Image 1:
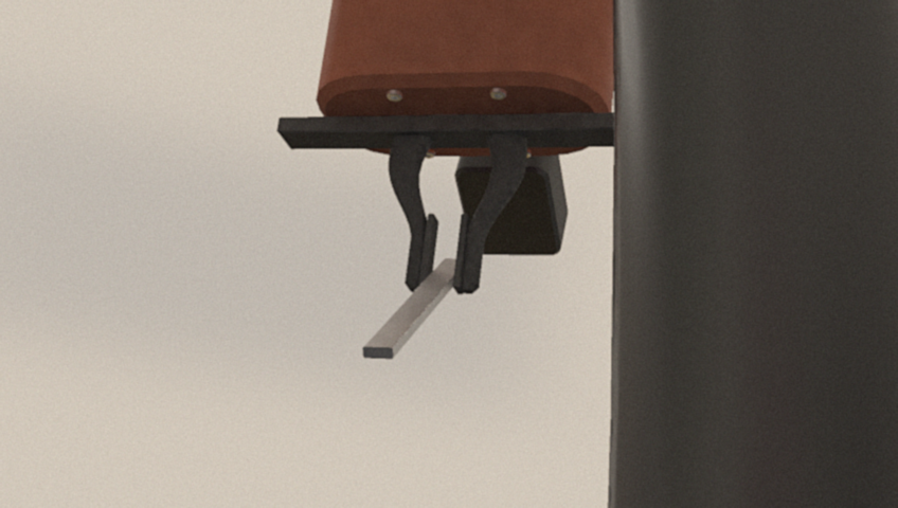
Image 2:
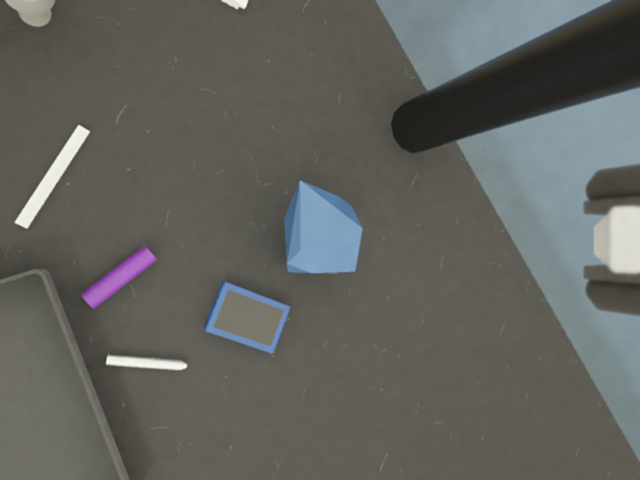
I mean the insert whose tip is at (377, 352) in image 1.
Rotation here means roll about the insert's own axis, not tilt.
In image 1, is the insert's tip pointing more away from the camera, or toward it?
toward
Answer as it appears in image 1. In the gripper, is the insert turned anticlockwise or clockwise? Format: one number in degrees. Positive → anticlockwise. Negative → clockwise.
0
